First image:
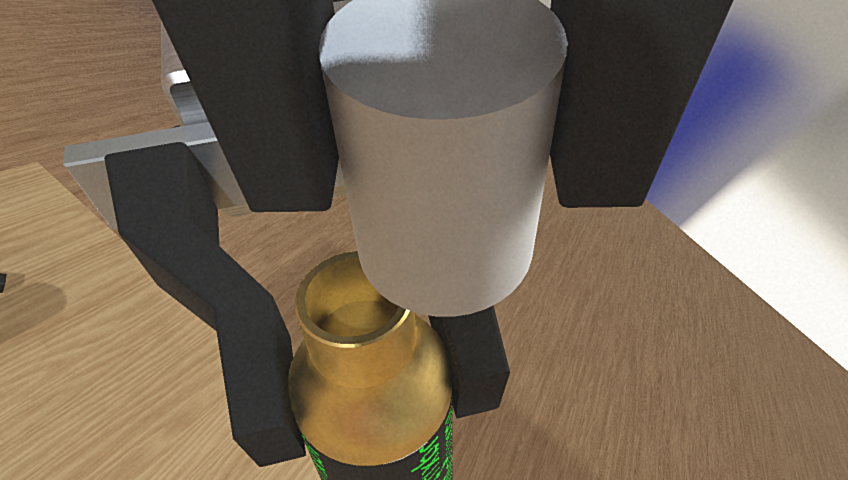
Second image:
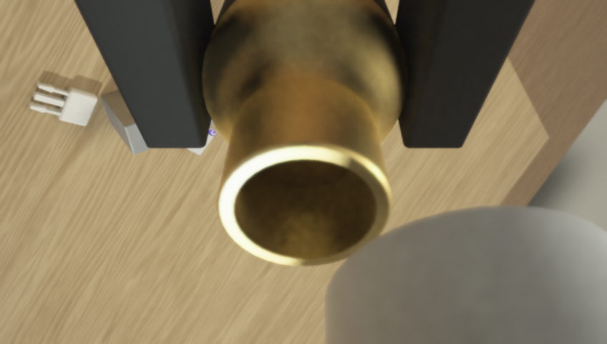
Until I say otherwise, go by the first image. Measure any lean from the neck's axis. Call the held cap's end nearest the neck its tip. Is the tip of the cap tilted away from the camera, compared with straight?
Yes
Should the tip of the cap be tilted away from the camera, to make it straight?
No
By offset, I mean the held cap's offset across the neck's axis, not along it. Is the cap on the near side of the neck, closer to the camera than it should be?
No
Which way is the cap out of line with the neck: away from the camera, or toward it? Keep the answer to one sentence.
It is out of line away from the camera.
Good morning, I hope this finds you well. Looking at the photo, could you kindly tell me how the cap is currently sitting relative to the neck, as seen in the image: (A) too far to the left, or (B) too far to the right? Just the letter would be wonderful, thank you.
B
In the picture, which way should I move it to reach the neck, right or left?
left
